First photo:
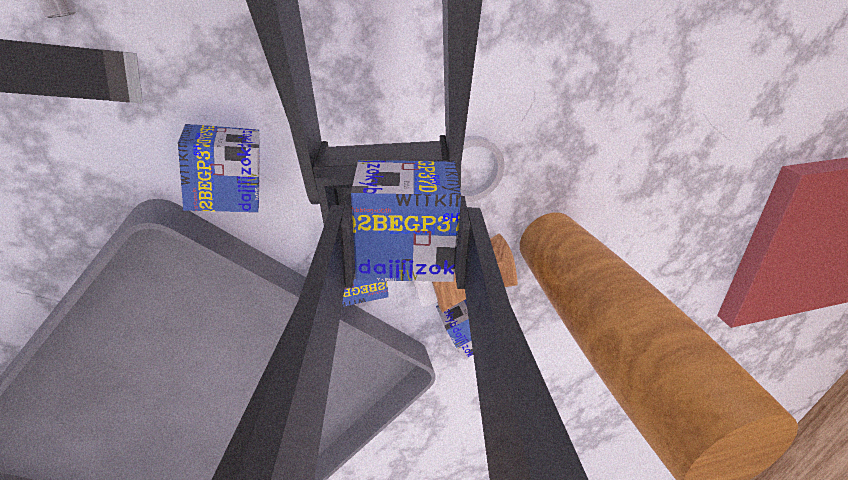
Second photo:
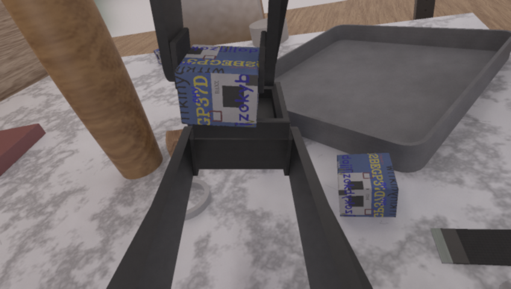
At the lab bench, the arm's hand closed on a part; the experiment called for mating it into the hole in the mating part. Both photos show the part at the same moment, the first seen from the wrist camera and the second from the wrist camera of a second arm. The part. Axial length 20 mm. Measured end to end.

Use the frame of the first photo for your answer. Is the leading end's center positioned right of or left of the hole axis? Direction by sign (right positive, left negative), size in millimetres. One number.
5.8
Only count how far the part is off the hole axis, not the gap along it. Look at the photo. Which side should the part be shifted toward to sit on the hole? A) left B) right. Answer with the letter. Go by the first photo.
A
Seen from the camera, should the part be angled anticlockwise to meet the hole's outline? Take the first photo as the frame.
Yes
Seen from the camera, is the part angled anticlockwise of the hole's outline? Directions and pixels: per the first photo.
No
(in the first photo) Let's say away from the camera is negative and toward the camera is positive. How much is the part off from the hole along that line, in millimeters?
+10.2 mm
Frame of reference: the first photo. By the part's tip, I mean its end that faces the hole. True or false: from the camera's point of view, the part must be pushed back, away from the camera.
True
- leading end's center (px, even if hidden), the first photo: (406, 202)
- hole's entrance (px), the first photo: (385, 230)
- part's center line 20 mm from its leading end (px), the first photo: (405, 240)
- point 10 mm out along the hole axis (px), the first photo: (383, 248)
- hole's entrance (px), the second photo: (241, 98)
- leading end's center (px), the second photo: (223, 108)
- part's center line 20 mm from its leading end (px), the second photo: (221, 58)
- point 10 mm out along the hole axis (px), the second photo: (241, 76)
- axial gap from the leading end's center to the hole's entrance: 0.4 mm
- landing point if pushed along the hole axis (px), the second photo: (223, 109)
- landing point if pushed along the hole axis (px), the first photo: (406, 201)
